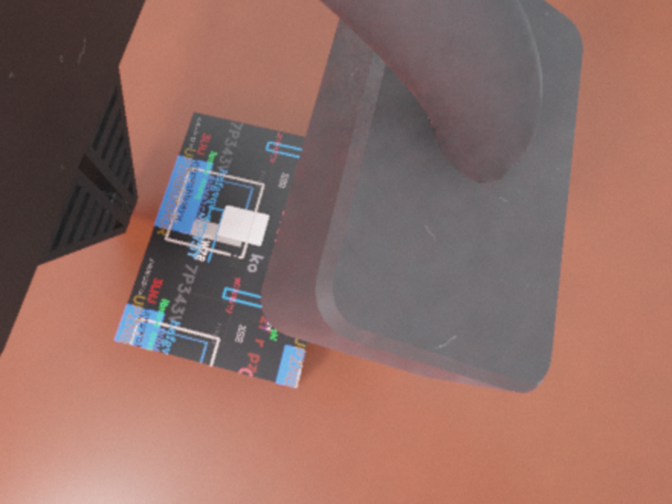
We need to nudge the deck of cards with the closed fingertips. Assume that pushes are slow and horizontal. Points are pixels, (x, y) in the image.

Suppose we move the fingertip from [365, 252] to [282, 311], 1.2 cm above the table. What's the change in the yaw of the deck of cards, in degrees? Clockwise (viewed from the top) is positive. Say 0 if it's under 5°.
19
